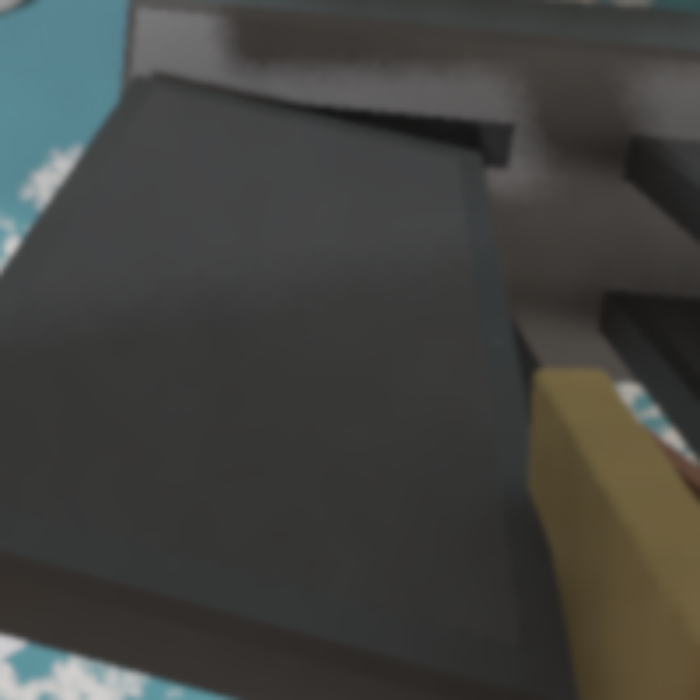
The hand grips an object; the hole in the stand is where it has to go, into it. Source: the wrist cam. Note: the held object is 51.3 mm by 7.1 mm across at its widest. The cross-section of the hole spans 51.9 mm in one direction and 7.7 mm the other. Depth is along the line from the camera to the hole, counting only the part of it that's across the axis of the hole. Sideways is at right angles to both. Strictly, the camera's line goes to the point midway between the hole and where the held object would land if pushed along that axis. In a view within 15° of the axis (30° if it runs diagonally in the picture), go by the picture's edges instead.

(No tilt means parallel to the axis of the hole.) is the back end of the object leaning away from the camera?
yes
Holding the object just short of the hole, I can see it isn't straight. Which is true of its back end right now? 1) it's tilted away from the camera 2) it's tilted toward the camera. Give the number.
1
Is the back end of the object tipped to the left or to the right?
left
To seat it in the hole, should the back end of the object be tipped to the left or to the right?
right
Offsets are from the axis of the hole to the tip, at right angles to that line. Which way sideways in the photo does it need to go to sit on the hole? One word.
right
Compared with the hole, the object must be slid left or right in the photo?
Right
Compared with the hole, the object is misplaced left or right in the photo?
Left
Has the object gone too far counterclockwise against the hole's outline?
No
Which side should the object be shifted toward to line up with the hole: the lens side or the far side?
the far side
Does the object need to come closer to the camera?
No.
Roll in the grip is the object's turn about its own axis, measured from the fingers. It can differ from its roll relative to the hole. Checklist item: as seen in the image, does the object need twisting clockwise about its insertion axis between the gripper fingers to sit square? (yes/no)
No
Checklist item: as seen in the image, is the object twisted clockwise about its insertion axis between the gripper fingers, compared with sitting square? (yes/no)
Yes
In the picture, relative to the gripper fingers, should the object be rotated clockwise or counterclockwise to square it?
It should be rotated counterclockwise.
